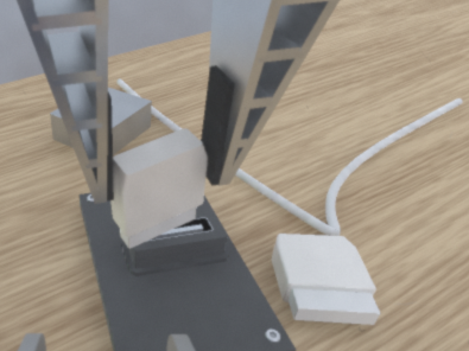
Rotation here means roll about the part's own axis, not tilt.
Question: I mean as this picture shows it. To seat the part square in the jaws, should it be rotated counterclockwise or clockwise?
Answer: clockwise

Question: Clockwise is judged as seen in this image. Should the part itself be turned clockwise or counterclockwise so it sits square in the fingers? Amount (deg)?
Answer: clockwise, 15.3°

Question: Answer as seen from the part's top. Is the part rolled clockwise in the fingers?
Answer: no

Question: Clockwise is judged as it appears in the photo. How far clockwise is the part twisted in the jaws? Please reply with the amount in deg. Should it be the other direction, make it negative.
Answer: -15.3
